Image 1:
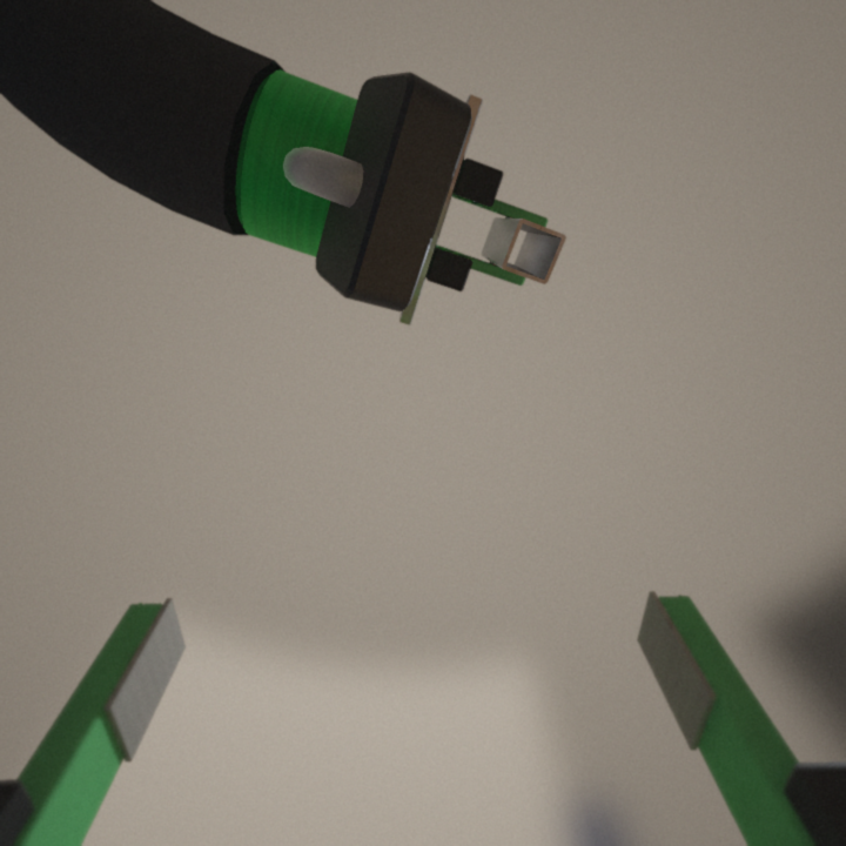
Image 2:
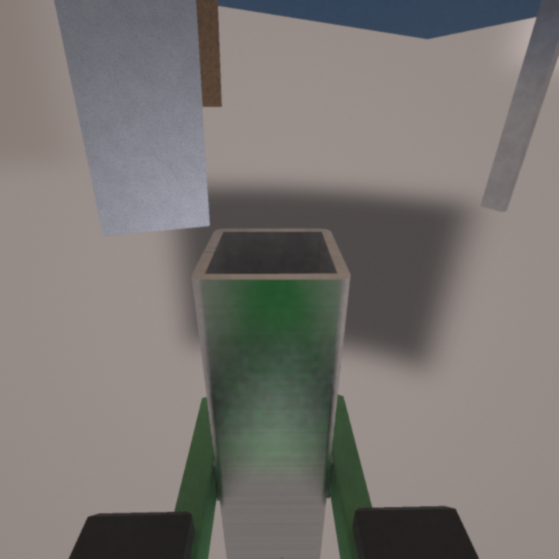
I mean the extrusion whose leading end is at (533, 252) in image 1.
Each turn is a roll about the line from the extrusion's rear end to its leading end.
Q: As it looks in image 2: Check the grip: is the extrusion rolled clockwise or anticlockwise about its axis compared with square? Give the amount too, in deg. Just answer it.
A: 1 deg clockwise
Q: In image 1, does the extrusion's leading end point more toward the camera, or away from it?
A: toward
